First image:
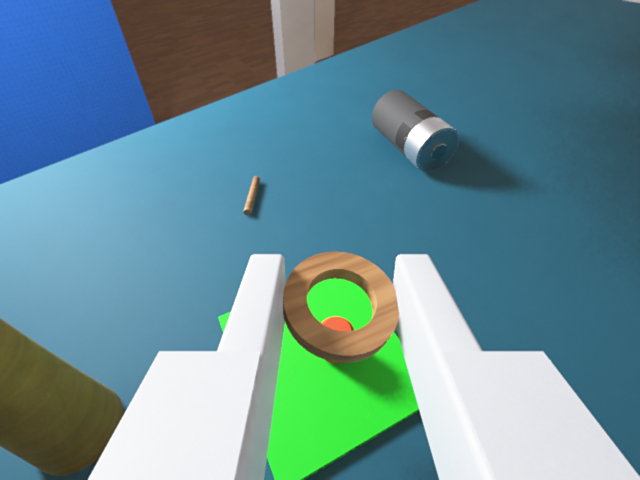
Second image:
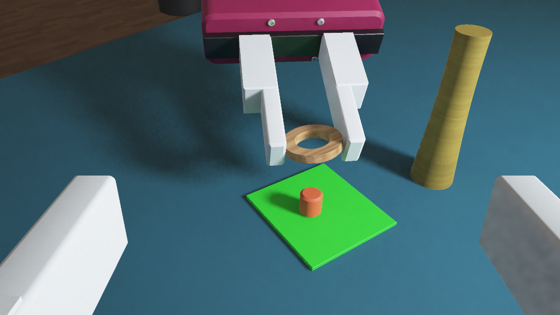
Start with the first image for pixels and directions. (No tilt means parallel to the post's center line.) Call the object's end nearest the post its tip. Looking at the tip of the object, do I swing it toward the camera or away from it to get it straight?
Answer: Toward

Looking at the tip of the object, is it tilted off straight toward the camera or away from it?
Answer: Away

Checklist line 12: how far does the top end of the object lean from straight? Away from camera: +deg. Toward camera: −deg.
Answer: -3°

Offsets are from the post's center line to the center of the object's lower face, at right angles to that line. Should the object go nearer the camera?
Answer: No

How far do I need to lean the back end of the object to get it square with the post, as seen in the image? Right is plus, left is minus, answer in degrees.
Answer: -7°

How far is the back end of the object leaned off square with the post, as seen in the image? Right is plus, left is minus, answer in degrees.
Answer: 7°
